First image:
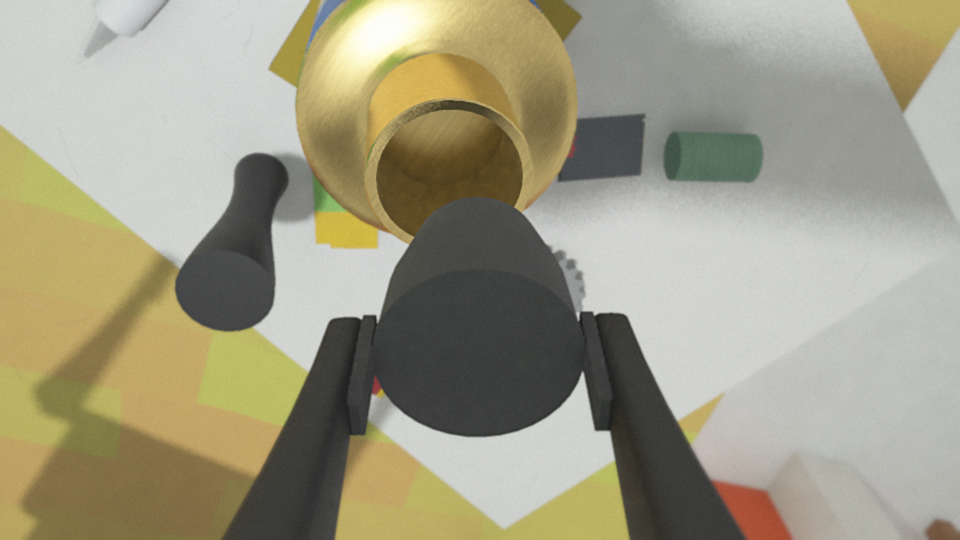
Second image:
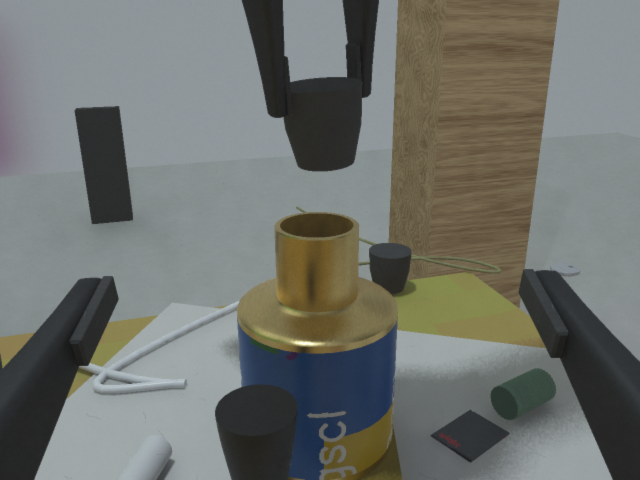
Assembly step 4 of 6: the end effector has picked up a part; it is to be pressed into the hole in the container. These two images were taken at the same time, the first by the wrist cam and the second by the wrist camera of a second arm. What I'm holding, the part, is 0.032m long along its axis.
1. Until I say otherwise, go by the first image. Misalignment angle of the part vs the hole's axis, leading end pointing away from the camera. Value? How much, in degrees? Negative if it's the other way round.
0
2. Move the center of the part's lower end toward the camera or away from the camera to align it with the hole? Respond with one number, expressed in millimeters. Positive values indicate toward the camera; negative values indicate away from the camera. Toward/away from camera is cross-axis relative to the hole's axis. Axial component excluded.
3
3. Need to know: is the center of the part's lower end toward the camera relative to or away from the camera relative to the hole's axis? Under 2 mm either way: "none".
Away
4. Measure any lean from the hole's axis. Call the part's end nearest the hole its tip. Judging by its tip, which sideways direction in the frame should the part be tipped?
Left
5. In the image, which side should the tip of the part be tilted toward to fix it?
Left
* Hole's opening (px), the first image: (450, 180)
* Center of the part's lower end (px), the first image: (477, 253)
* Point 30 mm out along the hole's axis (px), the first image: (462, 248)
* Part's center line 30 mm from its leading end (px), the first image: (478, 351)
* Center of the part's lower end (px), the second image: (325, 162)
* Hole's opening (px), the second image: (316, 224)
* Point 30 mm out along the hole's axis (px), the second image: (316, 156)
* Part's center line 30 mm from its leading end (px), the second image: (320, 89)
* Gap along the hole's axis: 28 mm
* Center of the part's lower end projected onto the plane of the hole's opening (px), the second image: (326, 224)
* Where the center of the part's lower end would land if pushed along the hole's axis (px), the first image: (464, 191)
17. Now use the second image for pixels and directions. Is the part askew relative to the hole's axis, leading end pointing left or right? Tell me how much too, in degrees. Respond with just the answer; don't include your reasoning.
Right, 4 deg
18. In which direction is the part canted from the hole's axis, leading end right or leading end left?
Right
